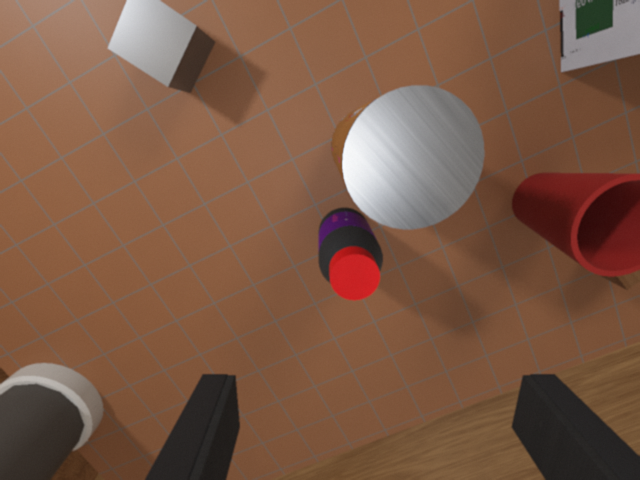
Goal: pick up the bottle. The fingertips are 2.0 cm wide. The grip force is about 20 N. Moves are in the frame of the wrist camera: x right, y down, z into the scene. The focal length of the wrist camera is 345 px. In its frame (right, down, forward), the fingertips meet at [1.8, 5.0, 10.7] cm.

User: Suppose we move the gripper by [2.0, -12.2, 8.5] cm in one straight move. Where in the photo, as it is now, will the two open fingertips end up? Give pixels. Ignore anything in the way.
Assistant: [311, 109] and [465, 110]

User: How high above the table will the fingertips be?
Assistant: 6.2 cm

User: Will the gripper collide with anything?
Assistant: No

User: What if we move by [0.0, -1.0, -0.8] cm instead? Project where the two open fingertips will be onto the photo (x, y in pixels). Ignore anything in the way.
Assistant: [231, 380] and [532, 380]

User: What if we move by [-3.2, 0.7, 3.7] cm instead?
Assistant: [181, 376] and [388, 376]
